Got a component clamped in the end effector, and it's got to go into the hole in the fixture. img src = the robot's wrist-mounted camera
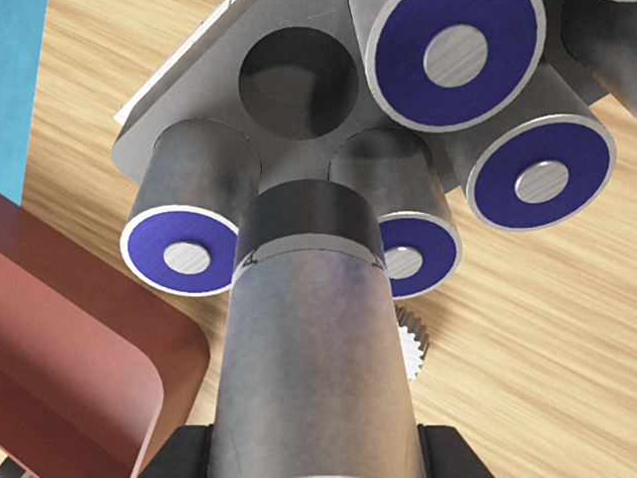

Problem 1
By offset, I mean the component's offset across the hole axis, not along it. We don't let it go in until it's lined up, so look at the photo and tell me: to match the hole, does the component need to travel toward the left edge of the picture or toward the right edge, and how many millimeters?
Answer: Toward the left edge, 2 mm
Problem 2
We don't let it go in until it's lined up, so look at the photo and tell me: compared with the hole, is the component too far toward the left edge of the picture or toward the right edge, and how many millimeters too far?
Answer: Toward the right edge, 2 mm
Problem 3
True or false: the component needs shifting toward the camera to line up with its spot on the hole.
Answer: True
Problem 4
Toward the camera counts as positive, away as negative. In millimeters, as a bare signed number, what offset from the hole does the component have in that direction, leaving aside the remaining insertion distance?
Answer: -15
